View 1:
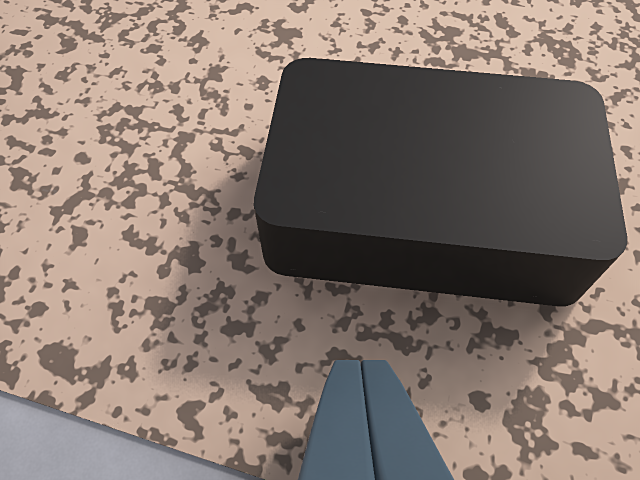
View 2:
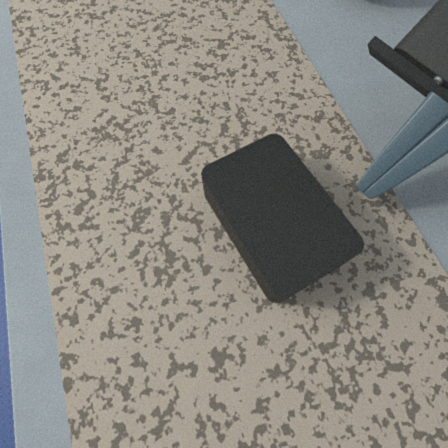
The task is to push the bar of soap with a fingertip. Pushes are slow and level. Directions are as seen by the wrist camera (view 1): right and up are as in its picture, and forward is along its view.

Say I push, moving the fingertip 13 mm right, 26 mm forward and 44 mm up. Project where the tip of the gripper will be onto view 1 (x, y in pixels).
(398, 189)

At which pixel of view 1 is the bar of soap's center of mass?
(430, 177)

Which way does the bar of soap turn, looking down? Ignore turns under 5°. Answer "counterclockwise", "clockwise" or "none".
clockwise

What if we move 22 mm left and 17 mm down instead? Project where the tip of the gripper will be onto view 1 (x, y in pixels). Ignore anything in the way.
(265, 441)
